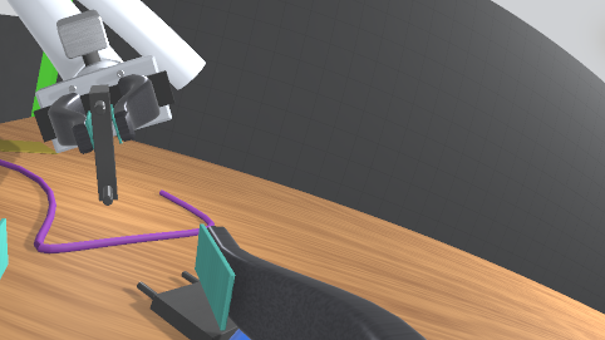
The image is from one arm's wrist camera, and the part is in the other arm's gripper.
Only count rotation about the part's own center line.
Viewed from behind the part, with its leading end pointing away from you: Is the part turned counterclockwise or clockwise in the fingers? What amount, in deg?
counterclockwise, 13 deg
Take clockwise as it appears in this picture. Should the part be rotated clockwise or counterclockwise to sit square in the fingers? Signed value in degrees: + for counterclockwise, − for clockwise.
13
